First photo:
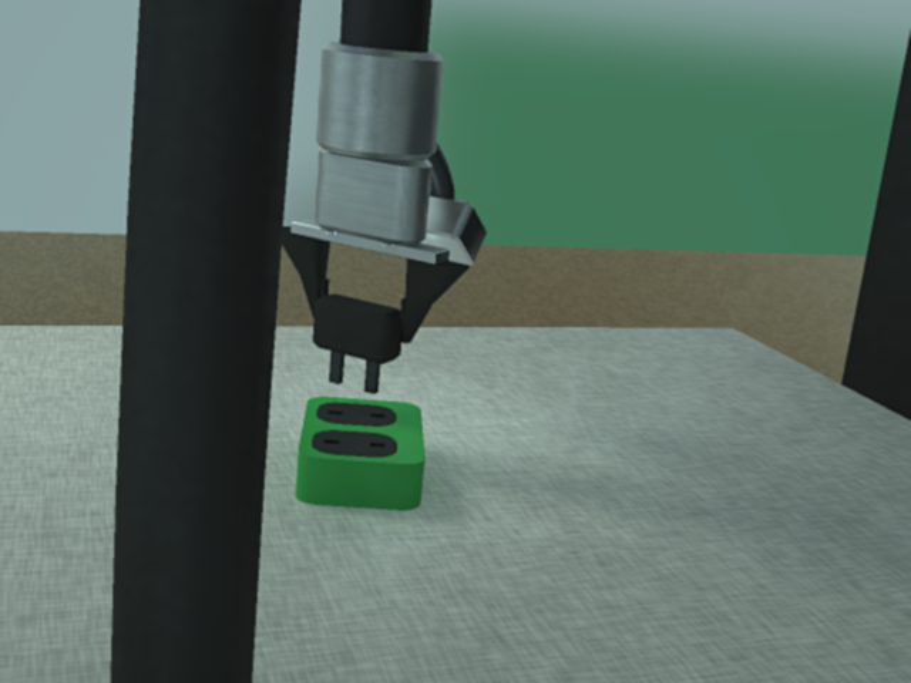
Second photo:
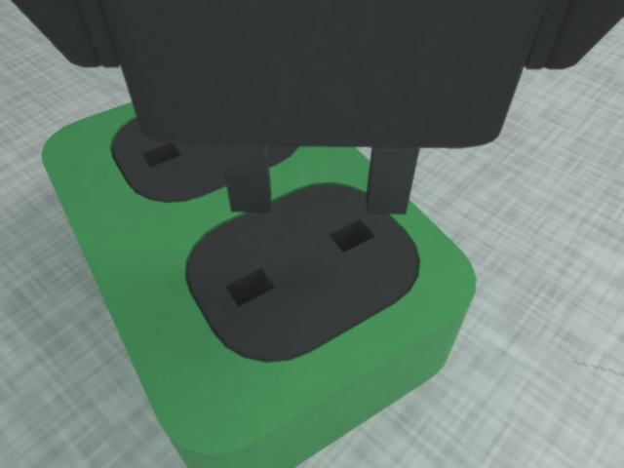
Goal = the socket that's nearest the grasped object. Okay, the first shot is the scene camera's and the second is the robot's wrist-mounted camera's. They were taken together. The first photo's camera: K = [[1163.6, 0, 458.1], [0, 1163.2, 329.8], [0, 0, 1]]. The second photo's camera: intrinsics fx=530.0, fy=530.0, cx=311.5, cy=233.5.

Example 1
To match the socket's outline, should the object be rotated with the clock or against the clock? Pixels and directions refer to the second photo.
against

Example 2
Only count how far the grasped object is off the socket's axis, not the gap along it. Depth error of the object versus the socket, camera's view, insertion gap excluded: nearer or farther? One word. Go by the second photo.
farther

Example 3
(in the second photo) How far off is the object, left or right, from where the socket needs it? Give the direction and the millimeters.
3 mm right
